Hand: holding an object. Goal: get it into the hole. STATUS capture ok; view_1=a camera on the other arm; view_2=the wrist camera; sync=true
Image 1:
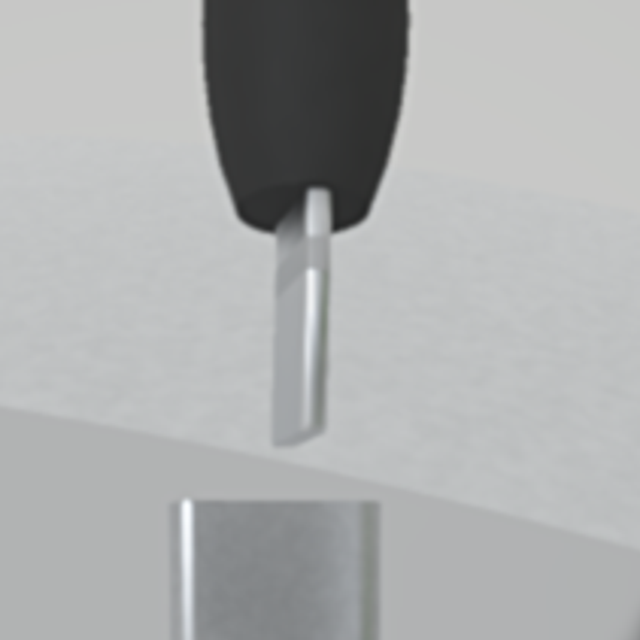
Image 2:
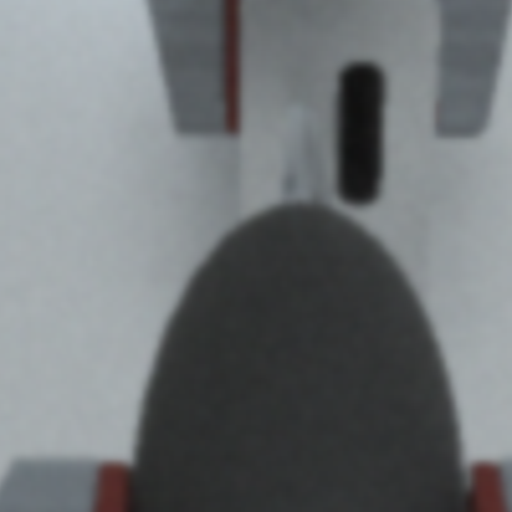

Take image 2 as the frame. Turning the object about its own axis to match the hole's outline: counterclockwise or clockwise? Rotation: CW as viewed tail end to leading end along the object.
clockwise
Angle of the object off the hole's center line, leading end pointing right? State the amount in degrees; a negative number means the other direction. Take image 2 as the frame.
3
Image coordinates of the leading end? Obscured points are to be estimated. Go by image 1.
[297, 439]
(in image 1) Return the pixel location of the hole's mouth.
[250, 512]
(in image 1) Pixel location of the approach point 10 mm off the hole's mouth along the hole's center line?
[248, 392]
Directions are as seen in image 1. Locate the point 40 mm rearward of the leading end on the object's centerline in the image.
[304, 16]
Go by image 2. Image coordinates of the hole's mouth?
[360, 135]
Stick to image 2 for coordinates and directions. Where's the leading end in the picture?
[312, 166]
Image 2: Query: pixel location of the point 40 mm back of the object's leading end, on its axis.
[301, 462]
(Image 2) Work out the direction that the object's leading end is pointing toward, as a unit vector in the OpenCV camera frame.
[0.06, -0.62, 0.78]
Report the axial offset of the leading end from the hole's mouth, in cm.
0.60 cm
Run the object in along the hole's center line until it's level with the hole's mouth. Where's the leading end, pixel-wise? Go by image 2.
[310, 135]
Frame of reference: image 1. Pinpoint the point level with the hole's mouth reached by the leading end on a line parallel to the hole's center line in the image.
[298, 512]
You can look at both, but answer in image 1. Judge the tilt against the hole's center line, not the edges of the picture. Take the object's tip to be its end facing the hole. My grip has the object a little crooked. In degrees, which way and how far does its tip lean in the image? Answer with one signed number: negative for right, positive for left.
2°
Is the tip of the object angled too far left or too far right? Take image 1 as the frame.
Too far left
